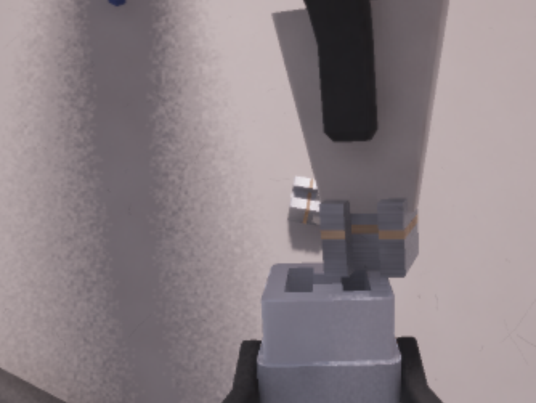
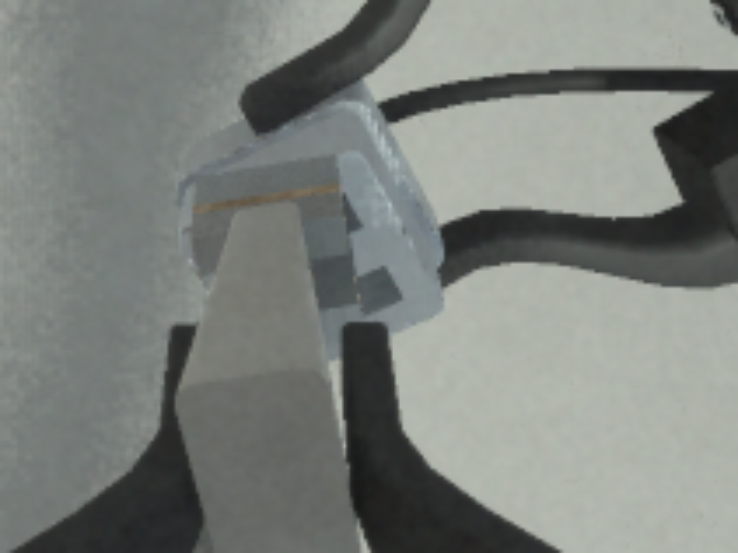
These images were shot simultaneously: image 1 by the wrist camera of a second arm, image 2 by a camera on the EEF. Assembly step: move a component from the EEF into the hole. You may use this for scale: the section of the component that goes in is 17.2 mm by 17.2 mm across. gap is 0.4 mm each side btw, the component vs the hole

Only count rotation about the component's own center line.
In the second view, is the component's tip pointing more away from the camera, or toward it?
Away
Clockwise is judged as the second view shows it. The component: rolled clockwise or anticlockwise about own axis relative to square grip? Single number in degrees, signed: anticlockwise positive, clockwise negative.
10
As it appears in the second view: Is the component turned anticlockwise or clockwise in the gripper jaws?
Anticlockwise
